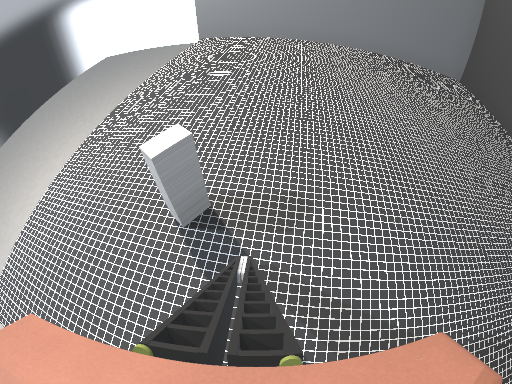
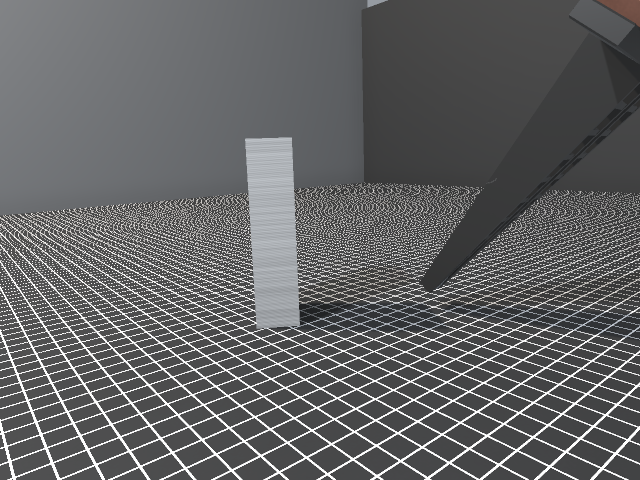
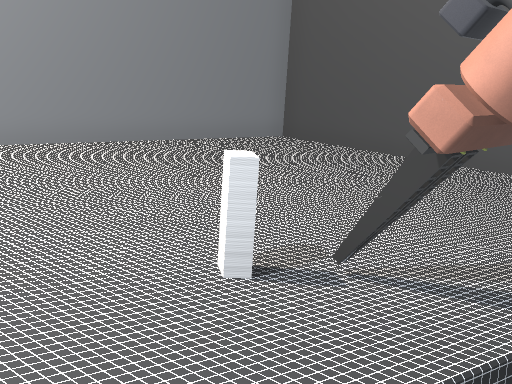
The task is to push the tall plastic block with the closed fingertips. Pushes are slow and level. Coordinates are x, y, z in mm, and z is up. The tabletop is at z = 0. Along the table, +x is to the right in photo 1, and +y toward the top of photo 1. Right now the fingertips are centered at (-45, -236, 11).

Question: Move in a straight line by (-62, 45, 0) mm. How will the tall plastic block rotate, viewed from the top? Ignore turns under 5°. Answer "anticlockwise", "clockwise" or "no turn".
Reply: clockwise

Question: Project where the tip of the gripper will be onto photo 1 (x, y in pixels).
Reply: (174, 209)

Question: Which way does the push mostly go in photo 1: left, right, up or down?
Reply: left
